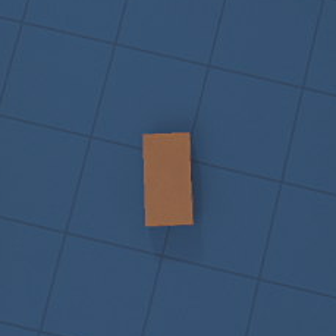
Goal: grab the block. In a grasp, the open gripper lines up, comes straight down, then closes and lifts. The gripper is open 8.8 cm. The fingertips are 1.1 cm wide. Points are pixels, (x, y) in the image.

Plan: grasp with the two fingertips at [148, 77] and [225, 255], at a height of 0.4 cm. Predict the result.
It slips out as the fingers close.
